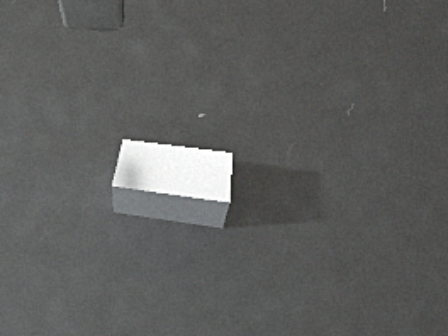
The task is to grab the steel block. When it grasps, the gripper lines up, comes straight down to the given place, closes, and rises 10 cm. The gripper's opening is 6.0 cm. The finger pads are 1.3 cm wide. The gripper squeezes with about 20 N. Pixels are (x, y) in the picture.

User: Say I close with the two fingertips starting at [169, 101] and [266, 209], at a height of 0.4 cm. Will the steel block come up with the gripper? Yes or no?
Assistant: No
